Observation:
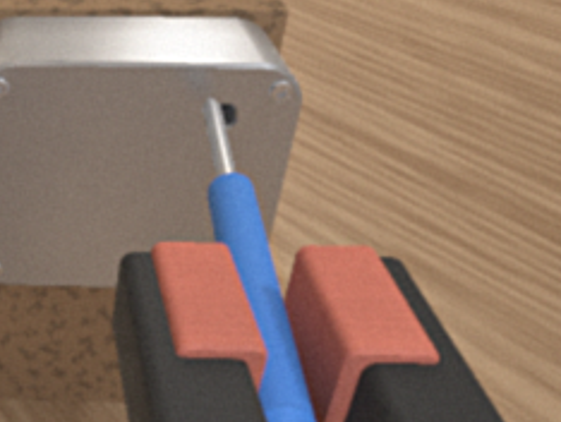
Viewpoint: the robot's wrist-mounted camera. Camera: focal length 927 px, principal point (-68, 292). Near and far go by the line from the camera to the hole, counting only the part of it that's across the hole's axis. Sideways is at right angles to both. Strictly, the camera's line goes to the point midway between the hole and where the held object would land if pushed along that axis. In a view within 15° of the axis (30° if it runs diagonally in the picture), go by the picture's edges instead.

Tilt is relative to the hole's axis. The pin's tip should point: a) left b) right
a
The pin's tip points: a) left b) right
b
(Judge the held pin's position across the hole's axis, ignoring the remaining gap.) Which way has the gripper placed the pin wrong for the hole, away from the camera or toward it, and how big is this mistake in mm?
Toward the camera, 6.0 mm.
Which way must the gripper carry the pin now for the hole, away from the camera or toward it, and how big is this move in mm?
Away from the camera, 6.0 mm.
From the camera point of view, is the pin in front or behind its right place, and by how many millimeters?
In front, 6.0 mm
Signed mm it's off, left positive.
1.2 mm
